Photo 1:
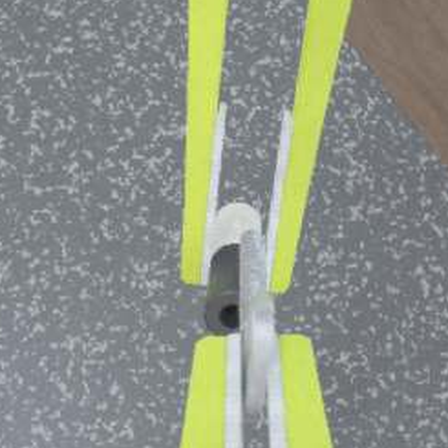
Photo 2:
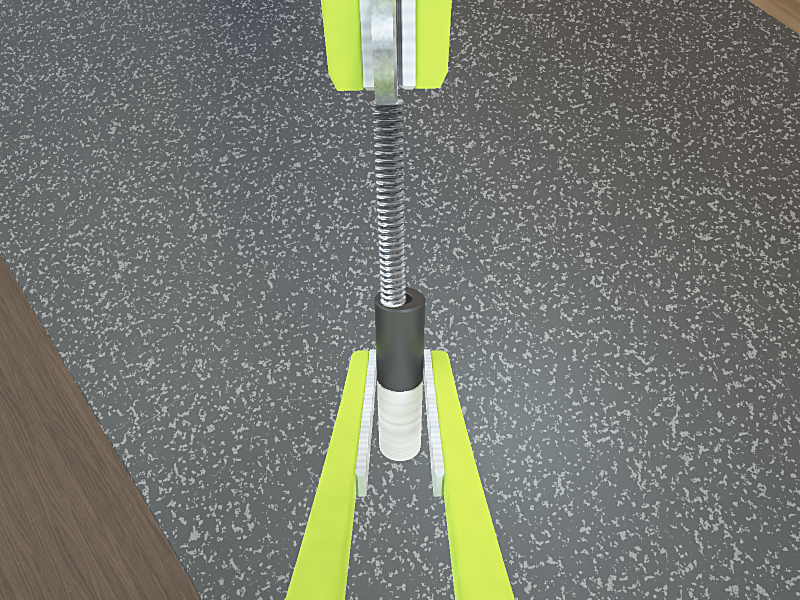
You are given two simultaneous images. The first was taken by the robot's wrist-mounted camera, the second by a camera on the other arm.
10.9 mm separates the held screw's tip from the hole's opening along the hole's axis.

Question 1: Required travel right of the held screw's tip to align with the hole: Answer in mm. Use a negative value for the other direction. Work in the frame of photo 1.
-2.7

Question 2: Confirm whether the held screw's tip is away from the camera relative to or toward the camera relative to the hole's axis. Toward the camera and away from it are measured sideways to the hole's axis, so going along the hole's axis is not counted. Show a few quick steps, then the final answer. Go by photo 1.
Photo 1: tip at (251, 239), hole at (233, 317)
Photo 2: tip at (393, 301), hole at (399, 297)
Let g be the gap along the axis, d the offset away from photo 1's camera, and s the offset to the right in photo 1
s ≈ 2.7 mm
In photo 1 it looks -12.3 mm out along the axis: 0.5 g + 0.87 d - 0.02 s = -12.3
In photo 2 it looks -0.6 mm out along the axis: 0.87 g + 0.49 d - 0.04 s = -0.6
Solving: g = 10.9 mm, d = -20.3 mm
So: Toward
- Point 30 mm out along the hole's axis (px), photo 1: (228, 419)
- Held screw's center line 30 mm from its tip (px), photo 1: (254, 341)
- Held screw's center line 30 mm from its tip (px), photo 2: (387, 83)
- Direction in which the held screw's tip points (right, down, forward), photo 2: [0.02, 0.87, 0.49]
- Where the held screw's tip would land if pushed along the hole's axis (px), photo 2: (393, 358)
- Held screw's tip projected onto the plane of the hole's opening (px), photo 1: (252, 213)

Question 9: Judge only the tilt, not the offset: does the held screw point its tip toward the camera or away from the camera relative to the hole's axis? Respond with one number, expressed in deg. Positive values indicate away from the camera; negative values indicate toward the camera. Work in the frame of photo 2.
0

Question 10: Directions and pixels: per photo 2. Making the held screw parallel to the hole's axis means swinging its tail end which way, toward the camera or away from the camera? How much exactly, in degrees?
0°
